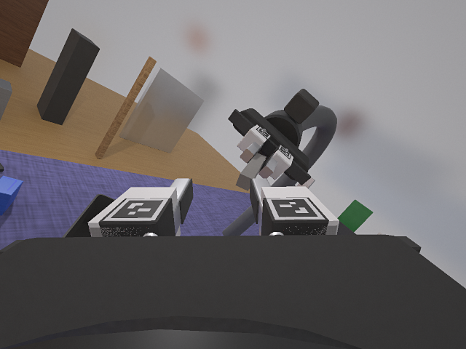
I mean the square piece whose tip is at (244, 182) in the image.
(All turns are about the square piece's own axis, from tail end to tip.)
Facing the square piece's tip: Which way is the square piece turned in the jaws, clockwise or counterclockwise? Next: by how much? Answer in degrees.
Counterclockwise, 19°
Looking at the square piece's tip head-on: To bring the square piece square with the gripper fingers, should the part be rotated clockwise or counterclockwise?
Clockwise
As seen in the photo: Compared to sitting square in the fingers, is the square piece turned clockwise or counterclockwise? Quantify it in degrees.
Counterclockwise, 19°
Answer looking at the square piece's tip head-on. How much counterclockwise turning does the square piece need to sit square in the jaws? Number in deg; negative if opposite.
-19
